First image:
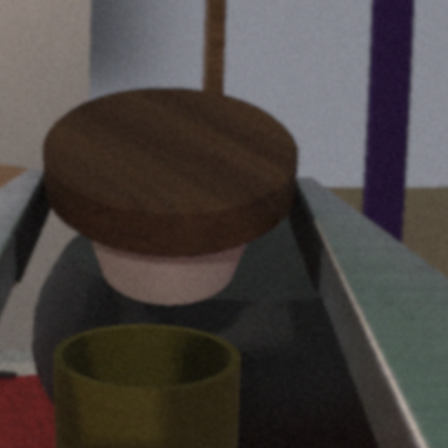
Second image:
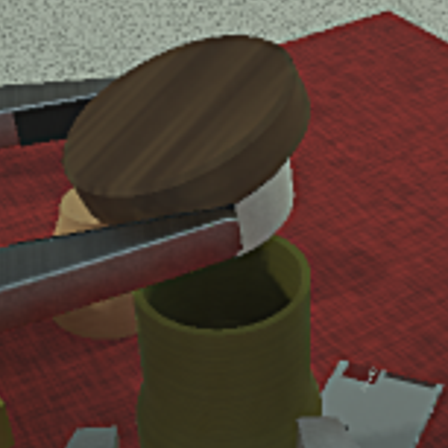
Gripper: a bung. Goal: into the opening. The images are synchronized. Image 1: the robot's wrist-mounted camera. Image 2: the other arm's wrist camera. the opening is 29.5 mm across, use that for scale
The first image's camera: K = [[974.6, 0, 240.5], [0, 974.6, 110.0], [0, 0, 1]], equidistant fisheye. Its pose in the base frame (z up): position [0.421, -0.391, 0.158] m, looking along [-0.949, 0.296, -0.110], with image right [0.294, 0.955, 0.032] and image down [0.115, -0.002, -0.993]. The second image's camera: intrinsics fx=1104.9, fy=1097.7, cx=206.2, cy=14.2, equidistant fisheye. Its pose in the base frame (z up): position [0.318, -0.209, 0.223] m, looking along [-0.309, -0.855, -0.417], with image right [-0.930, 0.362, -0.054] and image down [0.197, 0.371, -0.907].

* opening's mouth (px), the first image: (146, 354)
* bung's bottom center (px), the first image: (167, 263)
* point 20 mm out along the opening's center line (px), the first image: (147, 244)
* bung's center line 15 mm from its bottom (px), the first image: (169, 189)
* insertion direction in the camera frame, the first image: [-0.03, 0.99, 0.11]
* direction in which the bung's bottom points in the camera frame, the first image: [-0.06, 0.89, 0.44]
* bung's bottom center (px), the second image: (230, 214)
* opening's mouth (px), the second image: (221, 276)
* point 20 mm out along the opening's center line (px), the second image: (215, 186)
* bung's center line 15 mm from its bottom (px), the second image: (196, 149)
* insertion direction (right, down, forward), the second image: [0.05, 0.91, 0.42]
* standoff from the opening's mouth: 16.1 mm
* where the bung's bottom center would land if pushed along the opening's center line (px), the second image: (234, 287)
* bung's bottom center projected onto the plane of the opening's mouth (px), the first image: (166, 351)
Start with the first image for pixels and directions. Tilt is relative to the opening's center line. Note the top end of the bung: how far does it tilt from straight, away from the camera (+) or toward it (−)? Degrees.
-20°
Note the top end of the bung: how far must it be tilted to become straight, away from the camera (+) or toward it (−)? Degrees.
20°
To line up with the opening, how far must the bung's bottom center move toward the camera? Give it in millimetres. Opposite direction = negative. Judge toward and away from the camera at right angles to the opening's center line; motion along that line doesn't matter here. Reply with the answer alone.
1.9
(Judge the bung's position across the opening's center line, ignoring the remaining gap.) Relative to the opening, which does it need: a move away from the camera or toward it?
toward
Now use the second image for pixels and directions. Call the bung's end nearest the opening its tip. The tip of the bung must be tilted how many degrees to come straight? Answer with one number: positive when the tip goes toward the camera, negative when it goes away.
+3°
